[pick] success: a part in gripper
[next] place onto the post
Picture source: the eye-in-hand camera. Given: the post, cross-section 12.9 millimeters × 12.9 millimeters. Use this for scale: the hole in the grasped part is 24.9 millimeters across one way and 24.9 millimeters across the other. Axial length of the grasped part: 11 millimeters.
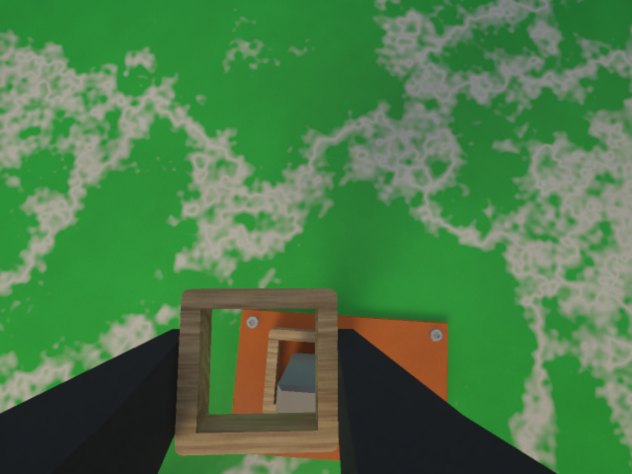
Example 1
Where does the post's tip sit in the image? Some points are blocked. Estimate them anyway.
(299, 413)

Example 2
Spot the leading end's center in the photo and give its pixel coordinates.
(263, 358)

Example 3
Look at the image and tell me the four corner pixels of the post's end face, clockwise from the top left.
(281, 390), (320, 393), (318, 435), (278, 432)

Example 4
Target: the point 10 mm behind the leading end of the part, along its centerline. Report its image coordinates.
(259, 367)

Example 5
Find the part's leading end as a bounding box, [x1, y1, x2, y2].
[189, 288, 332, 433]

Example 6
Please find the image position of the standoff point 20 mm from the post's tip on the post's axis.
(294, 441)

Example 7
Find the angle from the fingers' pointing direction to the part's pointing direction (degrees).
21°

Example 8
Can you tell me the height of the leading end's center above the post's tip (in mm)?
12 mm

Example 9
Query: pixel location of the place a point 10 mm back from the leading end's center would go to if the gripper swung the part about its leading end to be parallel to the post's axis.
(256, 365)

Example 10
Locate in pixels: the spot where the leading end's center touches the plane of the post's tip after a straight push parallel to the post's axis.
(269, 351)

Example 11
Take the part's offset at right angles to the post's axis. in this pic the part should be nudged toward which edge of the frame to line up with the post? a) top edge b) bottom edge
b

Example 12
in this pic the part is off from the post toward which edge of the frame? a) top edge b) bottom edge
a

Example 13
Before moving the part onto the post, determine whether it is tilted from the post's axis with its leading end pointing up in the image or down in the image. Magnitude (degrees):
up, 2°

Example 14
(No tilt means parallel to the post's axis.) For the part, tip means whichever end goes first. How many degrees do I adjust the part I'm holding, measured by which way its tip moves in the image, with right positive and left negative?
4°

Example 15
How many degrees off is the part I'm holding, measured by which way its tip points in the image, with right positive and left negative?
-4°

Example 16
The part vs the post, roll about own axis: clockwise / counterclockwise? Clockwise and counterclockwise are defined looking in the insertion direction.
counterclockwise

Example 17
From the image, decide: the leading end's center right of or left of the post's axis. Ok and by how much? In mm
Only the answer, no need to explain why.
left, 8 mm

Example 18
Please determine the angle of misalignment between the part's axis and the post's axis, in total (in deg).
4°
